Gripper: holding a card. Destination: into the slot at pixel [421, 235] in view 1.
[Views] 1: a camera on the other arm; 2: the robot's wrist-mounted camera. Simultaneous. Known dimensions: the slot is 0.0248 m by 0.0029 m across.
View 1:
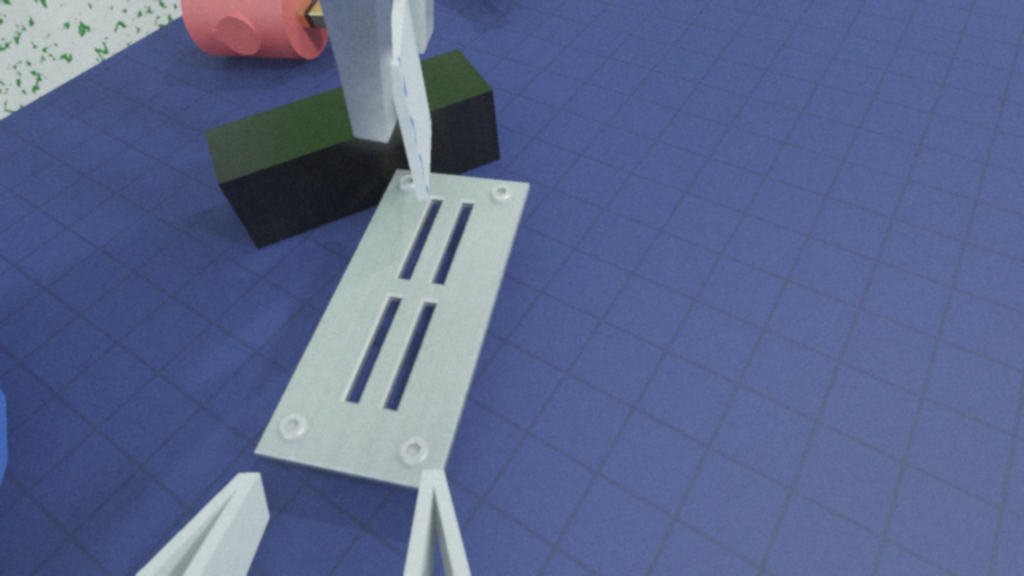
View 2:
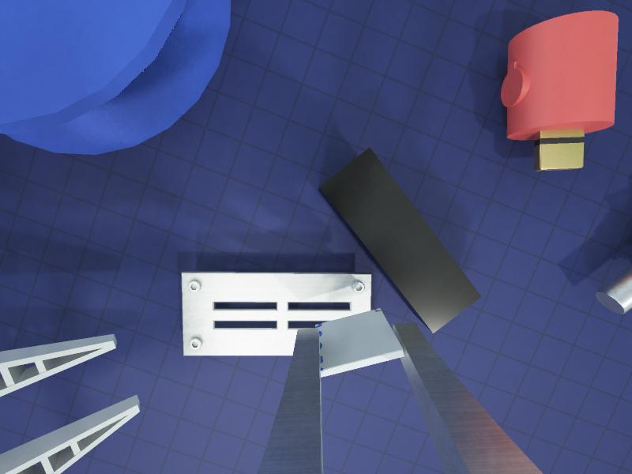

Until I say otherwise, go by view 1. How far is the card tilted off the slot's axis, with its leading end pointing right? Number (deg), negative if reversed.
-1

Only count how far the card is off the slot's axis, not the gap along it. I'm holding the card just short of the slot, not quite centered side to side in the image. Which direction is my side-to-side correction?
Leftward.

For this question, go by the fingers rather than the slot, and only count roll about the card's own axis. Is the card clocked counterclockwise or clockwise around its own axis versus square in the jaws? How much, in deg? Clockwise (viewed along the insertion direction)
12 deg counterclockwise

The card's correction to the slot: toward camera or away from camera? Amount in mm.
Toward camera, 9 mm.

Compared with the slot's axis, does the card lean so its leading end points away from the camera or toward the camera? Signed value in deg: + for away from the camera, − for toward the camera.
3

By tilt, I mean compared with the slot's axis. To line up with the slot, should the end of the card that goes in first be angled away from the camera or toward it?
toward

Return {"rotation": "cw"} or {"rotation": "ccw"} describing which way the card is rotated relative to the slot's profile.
{"rotation": "ccw"}

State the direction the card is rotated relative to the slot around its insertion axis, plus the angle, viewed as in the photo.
counterclockwise, 16°
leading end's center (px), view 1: (425, 160)
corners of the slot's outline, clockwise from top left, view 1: (431, 197), (443, 198), (409, 278), (396, 276)
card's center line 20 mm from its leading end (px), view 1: (408, 82)
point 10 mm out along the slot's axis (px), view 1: (412, 204)
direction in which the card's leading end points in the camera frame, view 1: [0.04, 0.58, 0.81]
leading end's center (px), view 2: (348, 318)
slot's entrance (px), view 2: (319, 306)
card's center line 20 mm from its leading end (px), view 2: (354, 343)
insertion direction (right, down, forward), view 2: [-0.03, -0.09, 1.00]
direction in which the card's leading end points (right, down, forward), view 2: [0.01, -0.12, 0.99]
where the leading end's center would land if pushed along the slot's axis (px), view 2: (344, 307)
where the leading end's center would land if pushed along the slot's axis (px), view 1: (435, 205)

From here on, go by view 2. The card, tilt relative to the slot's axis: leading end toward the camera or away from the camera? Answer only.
toward

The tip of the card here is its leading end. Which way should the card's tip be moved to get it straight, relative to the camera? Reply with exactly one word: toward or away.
away

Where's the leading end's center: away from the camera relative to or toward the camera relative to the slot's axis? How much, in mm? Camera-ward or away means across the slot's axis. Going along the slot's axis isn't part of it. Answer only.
3 mm away

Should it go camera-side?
Yes.
